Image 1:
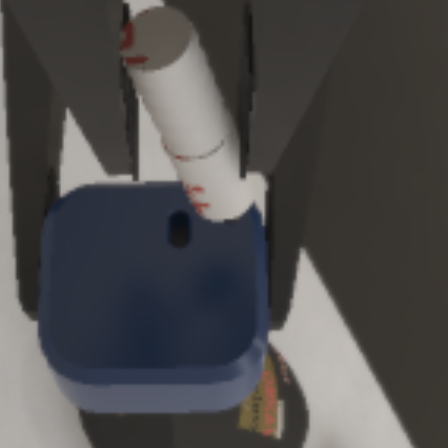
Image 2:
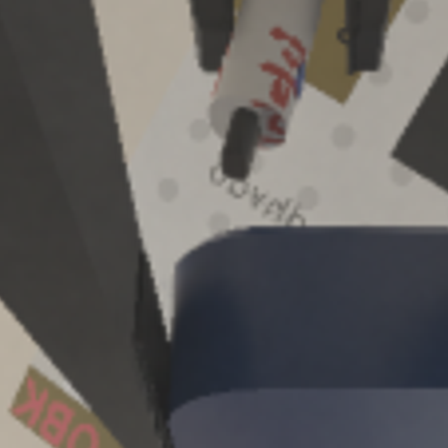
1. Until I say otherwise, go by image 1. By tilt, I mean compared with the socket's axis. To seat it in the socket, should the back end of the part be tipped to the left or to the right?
right
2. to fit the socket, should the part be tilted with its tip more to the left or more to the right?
left
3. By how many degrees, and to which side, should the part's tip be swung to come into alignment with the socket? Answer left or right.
13.2 degrees, left
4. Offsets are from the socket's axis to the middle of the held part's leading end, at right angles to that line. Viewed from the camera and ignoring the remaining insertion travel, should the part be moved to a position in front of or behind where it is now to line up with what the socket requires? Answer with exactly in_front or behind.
behind
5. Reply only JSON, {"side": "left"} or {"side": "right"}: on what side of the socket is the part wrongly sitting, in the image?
{"side": "right"}
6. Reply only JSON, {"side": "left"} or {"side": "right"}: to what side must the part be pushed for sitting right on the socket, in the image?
{"side": "left"}
